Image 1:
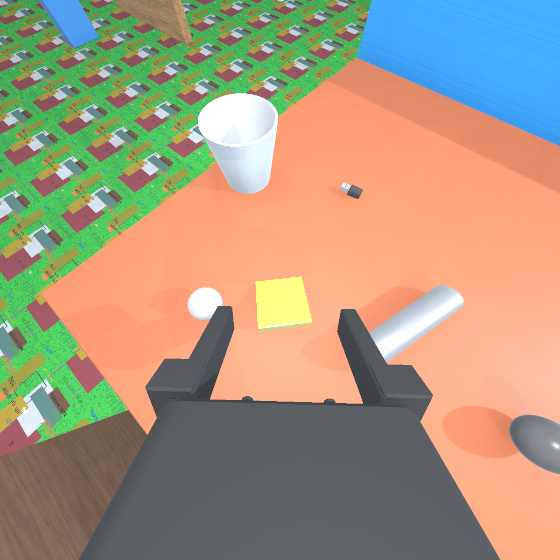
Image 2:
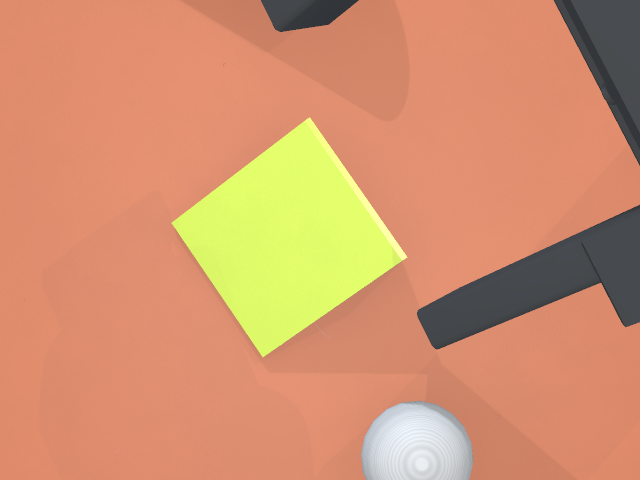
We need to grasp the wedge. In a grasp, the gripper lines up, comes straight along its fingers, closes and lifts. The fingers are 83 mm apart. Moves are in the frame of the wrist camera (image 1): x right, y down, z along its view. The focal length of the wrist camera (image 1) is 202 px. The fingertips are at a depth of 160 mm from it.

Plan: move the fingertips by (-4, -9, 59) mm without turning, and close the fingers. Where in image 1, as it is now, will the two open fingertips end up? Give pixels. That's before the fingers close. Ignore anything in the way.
(242, 299) and (318, 301)

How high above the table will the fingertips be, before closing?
16 mm

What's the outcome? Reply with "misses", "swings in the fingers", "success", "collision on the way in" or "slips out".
success
